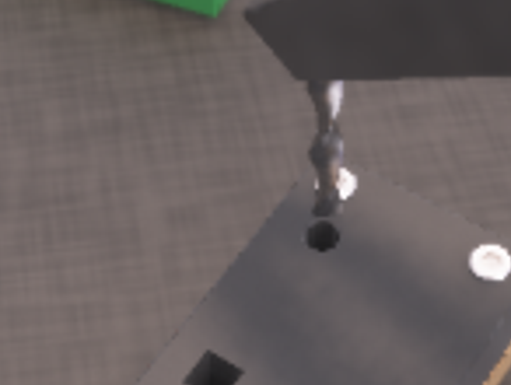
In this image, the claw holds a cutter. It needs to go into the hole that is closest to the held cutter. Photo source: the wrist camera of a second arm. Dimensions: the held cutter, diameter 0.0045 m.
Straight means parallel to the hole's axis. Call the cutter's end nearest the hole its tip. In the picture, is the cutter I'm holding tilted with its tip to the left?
No
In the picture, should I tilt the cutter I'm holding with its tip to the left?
Yes
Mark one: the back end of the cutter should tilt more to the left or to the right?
right
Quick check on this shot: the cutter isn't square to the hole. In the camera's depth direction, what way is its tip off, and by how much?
Toward the camera, 9°
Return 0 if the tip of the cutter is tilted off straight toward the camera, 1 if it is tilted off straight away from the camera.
0
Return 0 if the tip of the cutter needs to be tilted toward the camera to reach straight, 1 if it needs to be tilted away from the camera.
1
